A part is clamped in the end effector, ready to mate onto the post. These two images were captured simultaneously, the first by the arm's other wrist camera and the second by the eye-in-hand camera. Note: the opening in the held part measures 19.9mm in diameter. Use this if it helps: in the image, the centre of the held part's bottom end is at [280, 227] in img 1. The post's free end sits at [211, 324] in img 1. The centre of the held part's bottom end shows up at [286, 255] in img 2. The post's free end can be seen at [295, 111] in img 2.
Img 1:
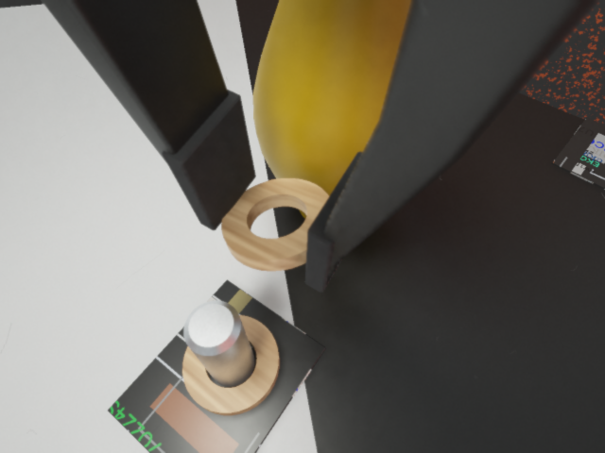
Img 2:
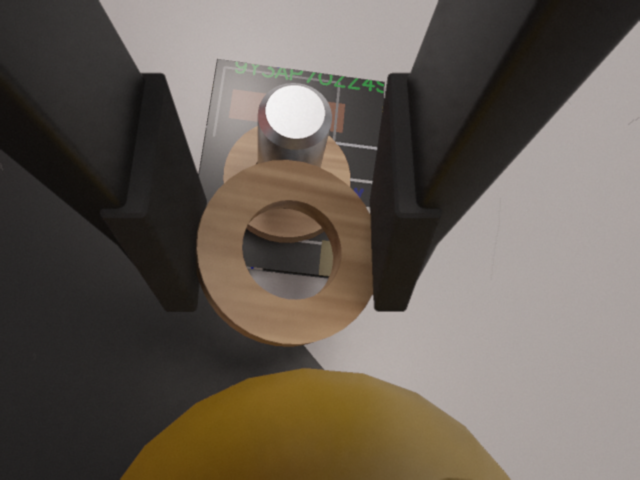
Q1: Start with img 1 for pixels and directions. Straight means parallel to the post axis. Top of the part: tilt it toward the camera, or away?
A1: Toward
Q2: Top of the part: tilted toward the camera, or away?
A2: Away
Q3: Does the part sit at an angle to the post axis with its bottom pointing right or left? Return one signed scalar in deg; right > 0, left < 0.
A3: 5.5
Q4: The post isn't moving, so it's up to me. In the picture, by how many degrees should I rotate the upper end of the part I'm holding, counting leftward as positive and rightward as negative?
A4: -5.5°
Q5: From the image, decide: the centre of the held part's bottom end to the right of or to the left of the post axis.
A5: right
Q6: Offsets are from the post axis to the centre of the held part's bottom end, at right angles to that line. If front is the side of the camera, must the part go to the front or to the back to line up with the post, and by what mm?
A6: To the front, 23 mm.
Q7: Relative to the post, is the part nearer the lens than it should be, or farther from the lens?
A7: Farther
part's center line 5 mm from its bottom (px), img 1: [277, 216]
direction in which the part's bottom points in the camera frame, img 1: [0.15, 0.68, 0.72]
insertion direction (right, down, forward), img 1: [0.01, 0.58, 0.81]
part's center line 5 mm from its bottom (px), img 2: [292, 249]
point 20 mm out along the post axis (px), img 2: [301, 61]
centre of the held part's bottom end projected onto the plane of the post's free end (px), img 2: [284, 265]
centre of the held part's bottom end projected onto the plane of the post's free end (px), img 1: [281, 239]
